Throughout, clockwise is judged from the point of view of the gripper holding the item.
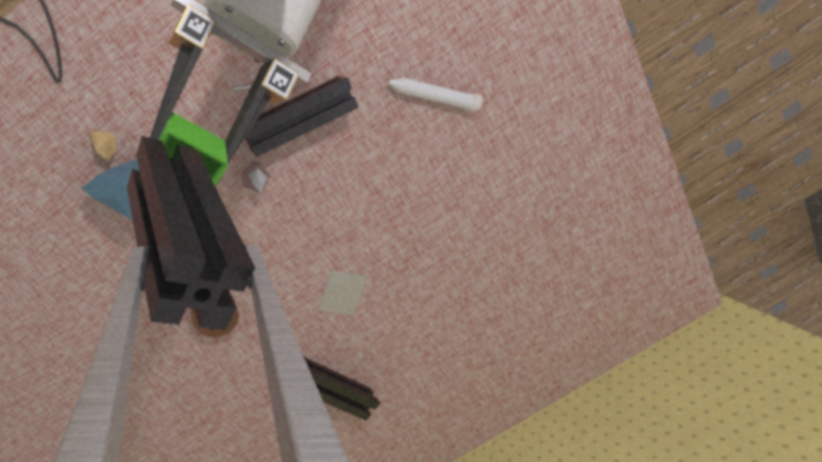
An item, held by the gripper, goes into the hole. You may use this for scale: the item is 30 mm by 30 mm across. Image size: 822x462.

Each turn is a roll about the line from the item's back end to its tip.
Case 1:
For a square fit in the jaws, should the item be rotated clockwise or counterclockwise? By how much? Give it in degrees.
counterclockwise, 20°
